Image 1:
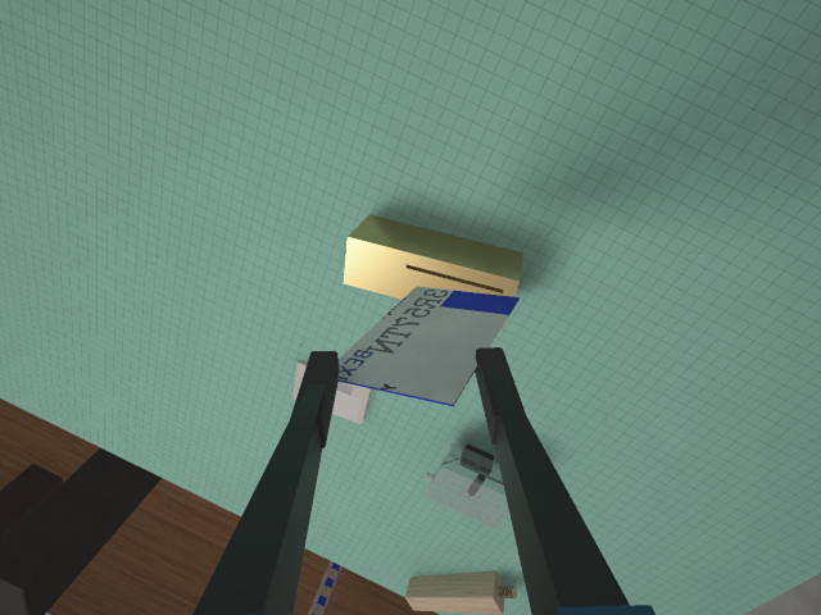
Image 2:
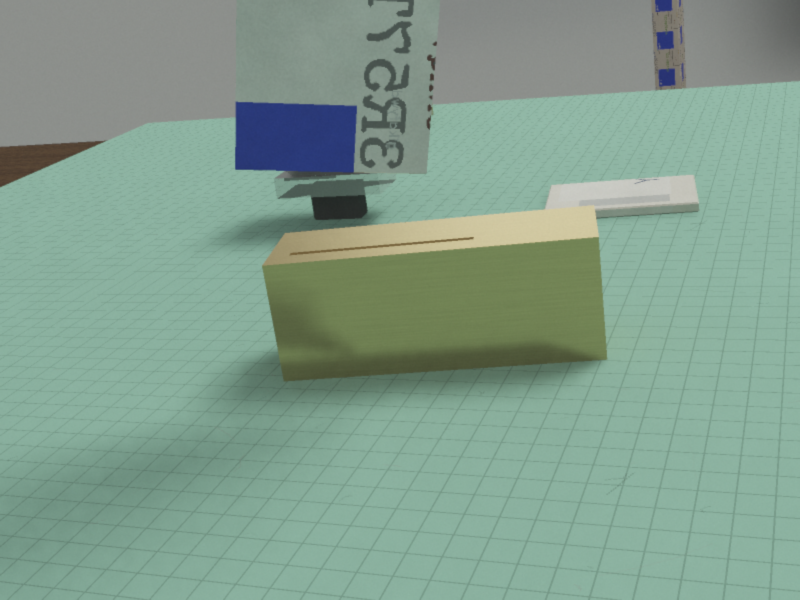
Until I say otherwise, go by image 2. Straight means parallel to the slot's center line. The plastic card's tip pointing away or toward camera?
away
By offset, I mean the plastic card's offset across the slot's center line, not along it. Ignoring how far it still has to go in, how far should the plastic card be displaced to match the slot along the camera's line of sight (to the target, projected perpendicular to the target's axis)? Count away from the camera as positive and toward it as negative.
+6.3 mm
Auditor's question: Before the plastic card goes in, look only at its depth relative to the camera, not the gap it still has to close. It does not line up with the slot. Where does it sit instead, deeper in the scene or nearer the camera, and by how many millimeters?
Nearer the camera, 6.3 mm
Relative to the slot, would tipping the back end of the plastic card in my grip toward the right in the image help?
No
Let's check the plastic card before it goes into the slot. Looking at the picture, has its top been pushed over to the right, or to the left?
Right
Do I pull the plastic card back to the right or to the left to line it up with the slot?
right
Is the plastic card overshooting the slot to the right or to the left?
left
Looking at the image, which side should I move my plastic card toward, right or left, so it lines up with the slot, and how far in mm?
Right, 10.6 mm
